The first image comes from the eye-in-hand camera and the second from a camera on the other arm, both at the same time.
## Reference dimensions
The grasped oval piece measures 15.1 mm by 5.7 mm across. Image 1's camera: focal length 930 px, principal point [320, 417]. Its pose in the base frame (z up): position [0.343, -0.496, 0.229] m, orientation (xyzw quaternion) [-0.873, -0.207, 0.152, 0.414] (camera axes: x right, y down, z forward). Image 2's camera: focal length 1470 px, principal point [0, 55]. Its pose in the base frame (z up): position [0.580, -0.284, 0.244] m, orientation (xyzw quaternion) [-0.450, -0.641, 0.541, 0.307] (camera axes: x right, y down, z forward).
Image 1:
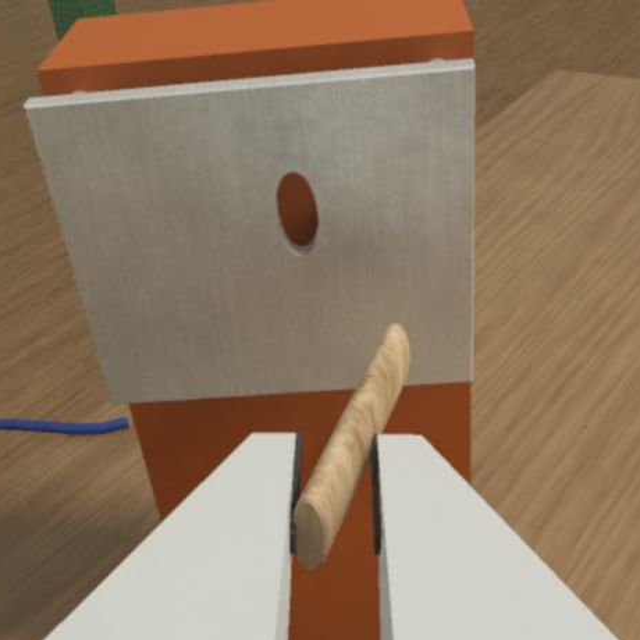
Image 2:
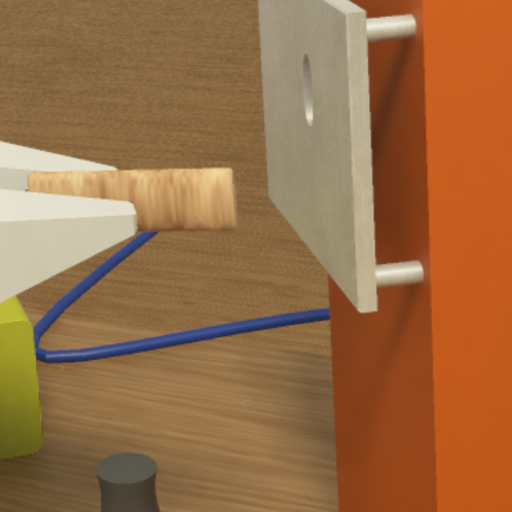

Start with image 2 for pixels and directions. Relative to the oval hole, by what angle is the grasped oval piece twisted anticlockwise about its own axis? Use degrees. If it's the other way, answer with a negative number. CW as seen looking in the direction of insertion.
-5
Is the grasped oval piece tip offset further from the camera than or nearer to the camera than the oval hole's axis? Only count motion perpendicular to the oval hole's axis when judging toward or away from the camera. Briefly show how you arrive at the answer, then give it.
Image 2: tip at [235, 199], oval hole at [307, 90]
Image 1: tip at [394, 356], oval hole at [297, 215]
Let g be the gap along the axis, d the offset away from image 2's camera, and s the offset downward in image 2
s ≈ 22.7 mm
In image 2 it looks 18.6 mm out along the axis: 0.97 g + 0.25 d - 0.01 s = 18.6
In image 1 it looks 19.9 mm across the axis (right is positive): -0.88 d + 0.48 s = 19.9
Solving: g = 22.0 mm, d = -10.2 mm
Answer: nearer
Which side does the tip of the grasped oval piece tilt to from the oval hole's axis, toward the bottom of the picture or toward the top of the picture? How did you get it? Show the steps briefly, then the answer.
Tip at [235, 199]
20 mm back along its center line: [145, 200]
If it were straight, that would be at [146, 209]
The difference has a component of 7.8 px toward the top of the picture
At about 4.5 px/mm, that's 7.8 / 4.5 = 1.7 mm
Its back end leans asin(1.7 / 20) = 5° that way, so its tip points toward the bottom of the picture
Answer: down
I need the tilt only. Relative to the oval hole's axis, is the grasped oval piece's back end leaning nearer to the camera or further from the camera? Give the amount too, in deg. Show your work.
If it were straight, the grasped oval piece would be seen about 79° from end-on
It's seen about 96° from end-on
Its back end leans 96 - 79 = 17° further from the camera, so its tip points nearer to the camera
Answer: 17° further
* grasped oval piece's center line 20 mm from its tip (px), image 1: [362, 425]
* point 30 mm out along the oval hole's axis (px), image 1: [289, 297]
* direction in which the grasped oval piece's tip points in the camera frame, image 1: [0.33, -0.61, 0.72]
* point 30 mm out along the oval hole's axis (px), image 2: [179, 104]
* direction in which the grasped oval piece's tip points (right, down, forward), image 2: [0.97, -0.04, -0.26]
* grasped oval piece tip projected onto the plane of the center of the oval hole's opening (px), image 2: [332, 188]
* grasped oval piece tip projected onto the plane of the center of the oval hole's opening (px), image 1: [390, 294]
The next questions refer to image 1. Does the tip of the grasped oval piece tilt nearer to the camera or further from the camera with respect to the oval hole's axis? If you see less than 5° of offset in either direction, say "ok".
ok
